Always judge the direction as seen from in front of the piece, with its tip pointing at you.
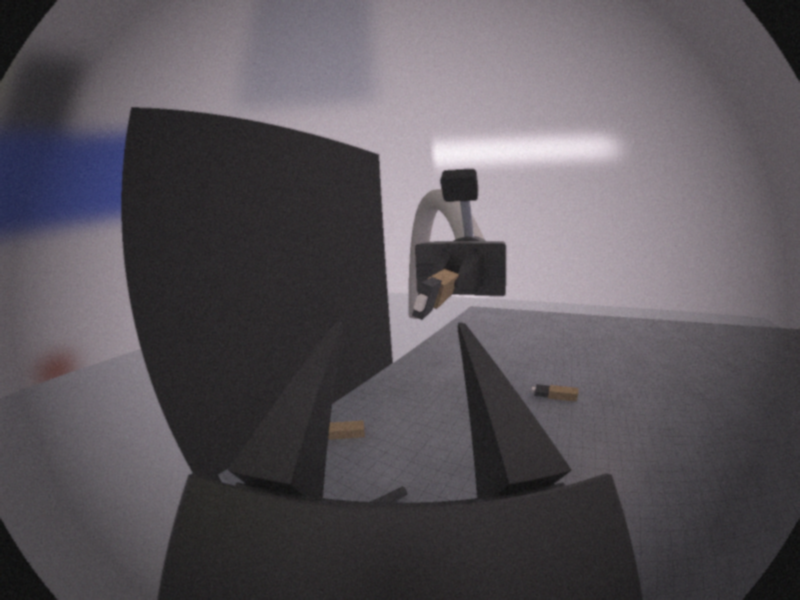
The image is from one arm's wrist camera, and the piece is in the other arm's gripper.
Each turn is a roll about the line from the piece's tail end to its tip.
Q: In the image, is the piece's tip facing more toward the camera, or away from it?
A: toward

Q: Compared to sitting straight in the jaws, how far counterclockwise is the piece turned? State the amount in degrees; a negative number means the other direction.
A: -19
